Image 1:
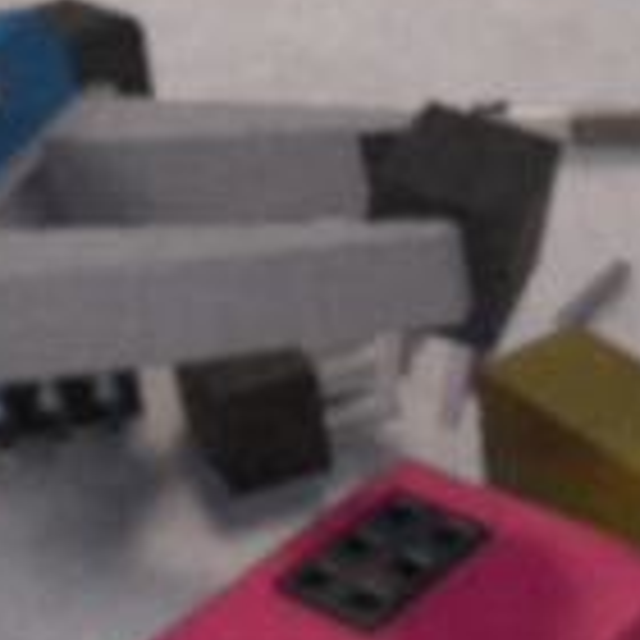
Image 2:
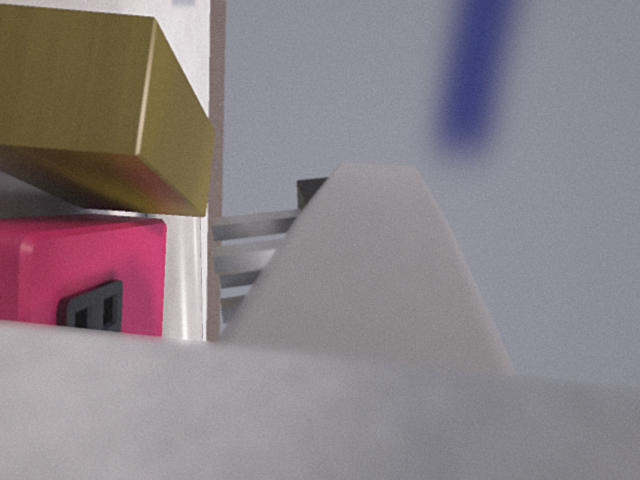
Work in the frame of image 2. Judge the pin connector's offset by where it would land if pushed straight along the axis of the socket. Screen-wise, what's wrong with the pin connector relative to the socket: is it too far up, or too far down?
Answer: It's too far up on the screen.
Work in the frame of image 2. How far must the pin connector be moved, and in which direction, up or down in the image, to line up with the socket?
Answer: 18 mm down
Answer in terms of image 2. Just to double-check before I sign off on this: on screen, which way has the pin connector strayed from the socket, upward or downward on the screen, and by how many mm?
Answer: Upward, 18 mm
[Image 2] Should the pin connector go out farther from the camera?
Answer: Yes
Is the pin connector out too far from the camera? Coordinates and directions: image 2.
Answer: No
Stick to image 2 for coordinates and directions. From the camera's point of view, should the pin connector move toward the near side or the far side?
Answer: Toward the far side.
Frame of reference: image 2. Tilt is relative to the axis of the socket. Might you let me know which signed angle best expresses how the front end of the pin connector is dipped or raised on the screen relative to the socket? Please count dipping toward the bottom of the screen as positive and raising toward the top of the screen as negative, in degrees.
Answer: +13°
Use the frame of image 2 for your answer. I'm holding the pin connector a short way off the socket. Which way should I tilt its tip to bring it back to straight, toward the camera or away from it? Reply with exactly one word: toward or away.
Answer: away
